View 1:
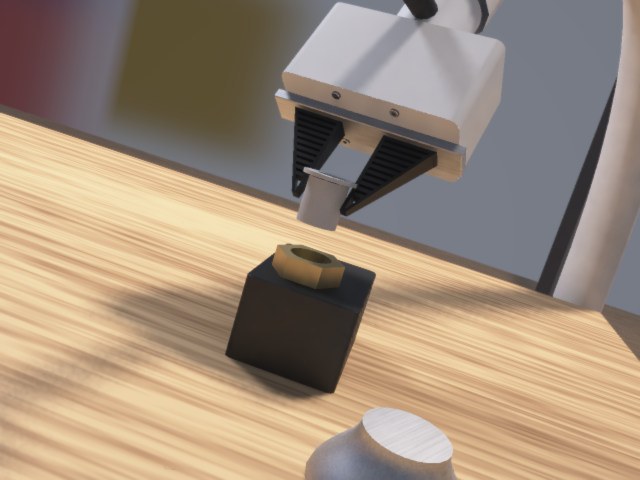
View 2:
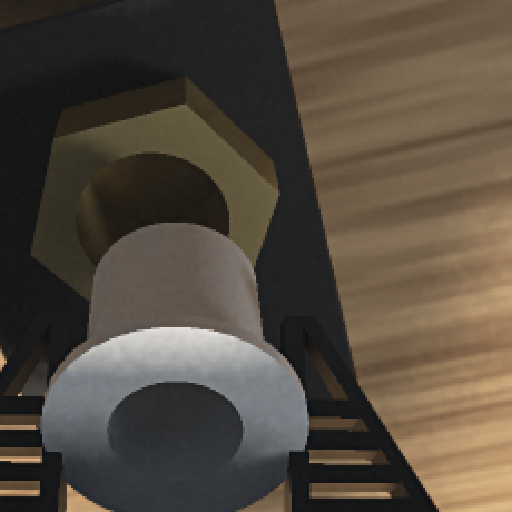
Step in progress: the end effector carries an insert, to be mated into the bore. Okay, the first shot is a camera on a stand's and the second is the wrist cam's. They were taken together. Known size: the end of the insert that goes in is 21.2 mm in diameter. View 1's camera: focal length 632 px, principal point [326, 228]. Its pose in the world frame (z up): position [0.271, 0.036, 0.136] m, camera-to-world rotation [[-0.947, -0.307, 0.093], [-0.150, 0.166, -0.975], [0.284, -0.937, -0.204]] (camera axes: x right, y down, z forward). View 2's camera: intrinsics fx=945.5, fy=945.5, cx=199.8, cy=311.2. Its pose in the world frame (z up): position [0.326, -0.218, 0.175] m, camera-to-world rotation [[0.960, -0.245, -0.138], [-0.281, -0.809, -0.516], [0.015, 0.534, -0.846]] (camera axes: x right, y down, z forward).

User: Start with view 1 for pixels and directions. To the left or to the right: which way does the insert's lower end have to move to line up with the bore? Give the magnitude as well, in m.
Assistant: 0.0023 m right
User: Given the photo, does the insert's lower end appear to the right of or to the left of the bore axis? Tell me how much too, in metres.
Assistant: 0.0023 m left
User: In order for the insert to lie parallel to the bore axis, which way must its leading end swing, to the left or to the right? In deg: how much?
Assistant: 1 degree right
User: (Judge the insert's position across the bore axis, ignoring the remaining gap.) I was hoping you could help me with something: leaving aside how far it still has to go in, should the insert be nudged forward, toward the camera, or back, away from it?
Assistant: forward
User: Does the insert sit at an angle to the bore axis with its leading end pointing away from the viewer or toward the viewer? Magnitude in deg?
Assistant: 4 degrees toward
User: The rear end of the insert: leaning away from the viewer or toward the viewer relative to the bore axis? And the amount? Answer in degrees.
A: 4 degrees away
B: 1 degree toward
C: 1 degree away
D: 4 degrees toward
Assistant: A
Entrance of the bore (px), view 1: [311, 255]
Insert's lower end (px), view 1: [315, 224]
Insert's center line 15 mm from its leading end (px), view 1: [324, 196]
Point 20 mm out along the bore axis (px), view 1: [322, 218]
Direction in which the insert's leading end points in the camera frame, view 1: [-0.31, 0.94, 0.13]
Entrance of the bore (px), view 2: [152, 224]
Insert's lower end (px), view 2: [175, 292]
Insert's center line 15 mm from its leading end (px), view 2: [175, 367]
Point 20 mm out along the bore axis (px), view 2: [148, 298]
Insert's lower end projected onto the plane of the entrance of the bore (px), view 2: [175, 235]
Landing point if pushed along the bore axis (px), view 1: [307, 252]
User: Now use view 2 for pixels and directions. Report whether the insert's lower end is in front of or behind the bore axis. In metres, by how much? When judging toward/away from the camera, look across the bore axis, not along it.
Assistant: 0.0016 m behind
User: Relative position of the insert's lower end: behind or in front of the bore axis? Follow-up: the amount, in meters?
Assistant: 0.0016 m behind
